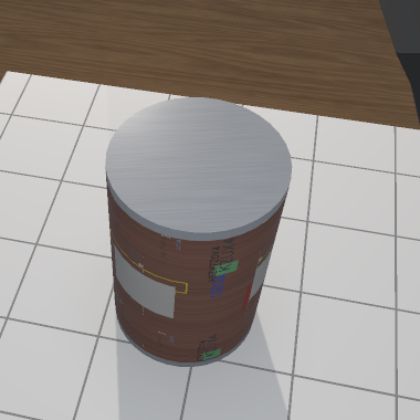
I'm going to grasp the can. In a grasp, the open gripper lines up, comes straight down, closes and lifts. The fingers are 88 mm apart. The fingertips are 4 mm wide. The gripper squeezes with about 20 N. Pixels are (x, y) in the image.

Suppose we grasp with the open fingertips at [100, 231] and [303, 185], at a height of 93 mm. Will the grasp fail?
No
